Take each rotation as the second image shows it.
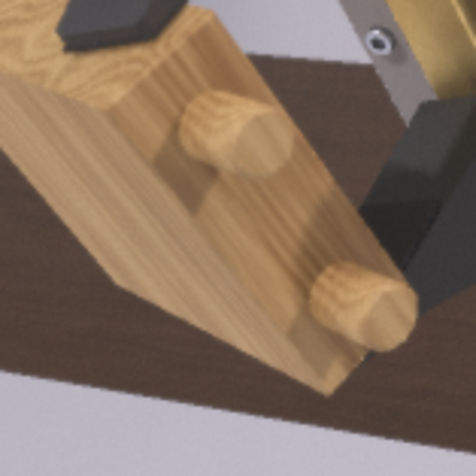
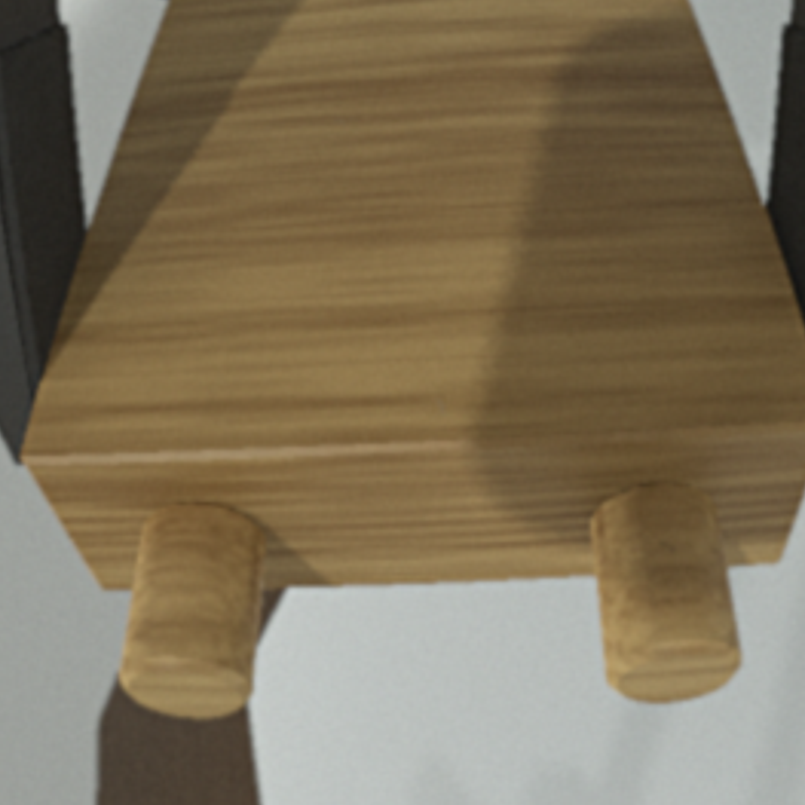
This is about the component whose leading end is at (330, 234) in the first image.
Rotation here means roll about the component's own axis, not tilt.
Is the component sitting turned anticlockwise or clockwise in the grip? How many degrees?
Anticlockwise, 4°
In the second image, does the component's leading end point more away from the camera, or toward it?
Toward
